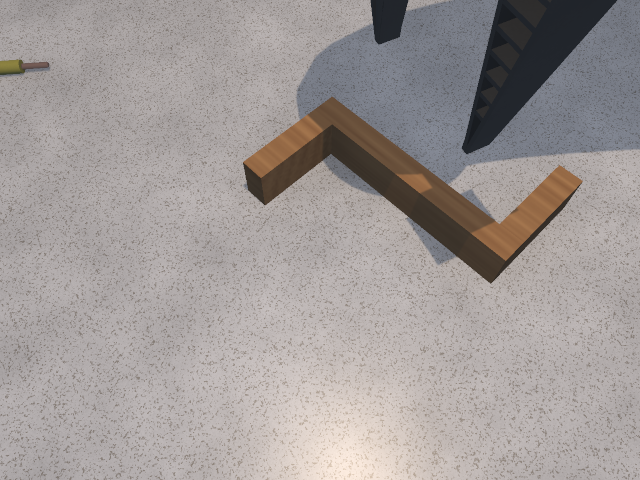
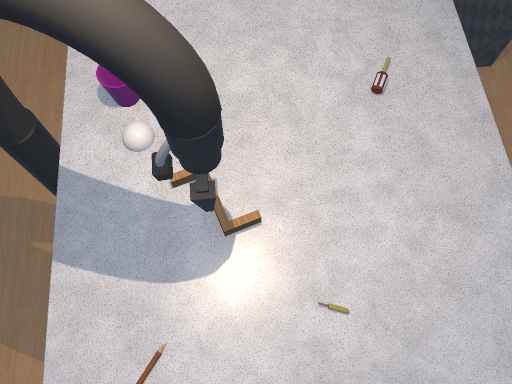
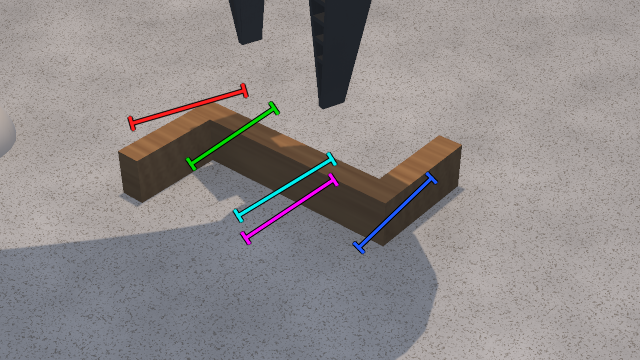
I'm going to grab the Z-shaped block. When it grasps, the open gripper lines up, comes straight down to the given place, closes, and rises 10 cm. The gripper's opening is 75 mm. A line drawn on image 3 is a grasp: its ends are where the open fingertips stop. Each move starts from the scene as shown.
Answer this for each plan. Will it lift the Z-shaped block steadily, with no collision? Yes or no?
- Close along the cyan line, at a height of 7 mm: Yes
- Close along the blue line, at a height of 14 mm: No
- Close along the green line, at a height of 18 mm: Yes
